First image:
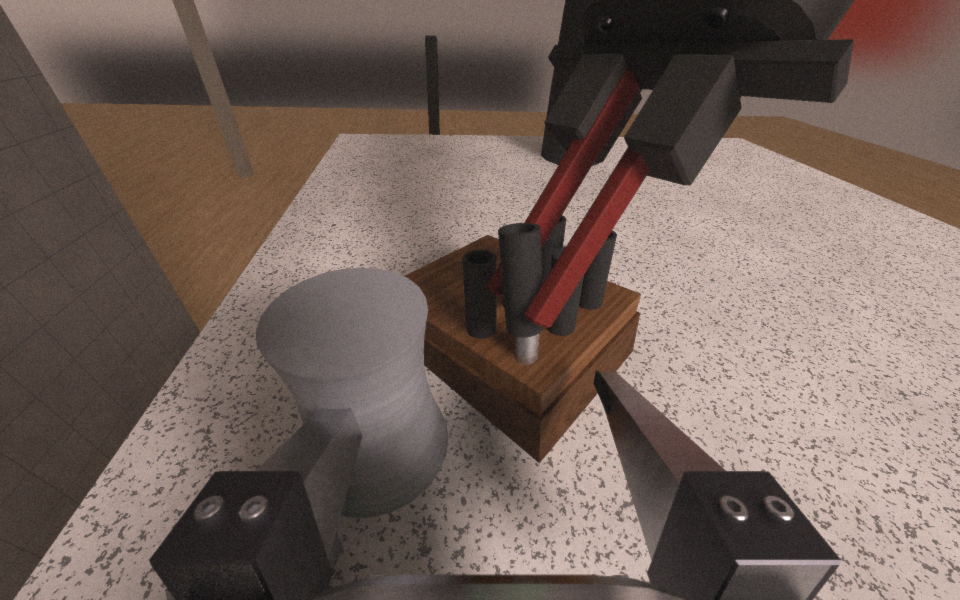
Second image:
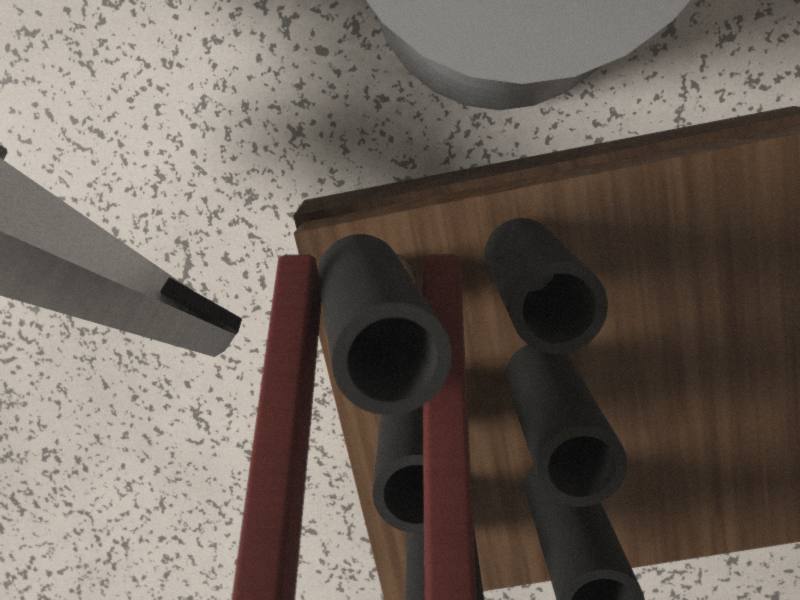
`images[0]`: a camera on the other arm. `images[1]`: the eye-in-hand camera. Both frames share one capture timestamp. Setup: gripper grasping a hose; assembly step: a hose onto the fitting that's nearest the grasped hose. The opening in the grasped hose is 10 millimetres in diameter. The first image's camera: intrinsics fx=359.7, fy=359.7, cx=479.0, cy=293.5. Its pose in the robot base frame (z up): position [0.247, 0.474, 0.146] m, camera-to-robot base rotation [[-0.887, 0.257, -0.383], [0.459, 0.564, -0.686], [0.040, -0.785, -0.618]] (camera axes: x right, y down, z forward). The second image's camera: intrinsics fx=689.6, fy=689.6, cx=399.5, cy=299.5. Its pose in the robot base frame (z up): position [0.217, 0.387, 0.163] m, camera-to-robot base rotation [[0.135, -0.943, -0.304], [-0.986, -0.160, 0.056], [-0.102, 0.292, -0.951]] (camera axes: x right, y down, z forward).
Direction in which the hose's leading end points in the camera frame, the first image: [0.10, 0.89, 0.44]
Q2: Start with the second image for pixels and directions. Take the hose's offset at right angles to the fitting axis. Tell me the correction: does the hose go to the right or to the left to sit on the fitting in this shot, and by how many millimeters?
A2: To the right, 4 millimeters
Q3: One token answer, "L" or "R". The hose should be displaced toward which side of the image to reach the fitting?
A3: R
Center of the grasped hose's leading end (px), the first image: x=524, y=327
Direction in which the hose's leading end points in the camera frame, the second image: [-0.16, -0.29, 0.94]
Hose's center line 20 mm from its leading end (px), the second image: x=374, y=313
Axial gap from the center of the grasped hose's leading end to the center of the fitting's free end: 7 mm
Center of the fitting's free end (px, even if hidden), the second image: x=388, y=297
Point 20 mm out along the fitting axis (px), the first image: x=530, y=286
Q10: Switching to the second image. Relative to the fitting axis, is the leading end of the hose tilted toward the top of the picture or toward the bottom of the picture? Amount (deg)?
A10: 1.2 deg up
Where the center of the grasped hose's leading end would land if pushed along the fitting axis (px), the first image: x=523, y=342
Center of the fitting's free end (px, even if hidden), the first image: x=527, y=330
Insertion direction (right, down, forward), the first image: [0.02, 0.82, 0.57]
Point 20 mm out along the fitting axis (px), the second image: x=383, y=335
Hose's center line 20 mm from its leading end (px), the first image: x=521, y=276
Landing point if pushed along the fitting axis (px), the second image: x=362, y=264
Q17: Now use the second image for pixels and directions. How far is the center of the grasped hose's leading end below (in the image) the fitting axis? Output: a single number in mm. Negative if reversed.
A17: -6
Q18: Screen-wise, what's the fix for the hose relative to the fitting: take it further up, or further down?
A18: Take it further down on the screen.
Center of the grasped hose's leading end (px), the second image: x=359, y=274
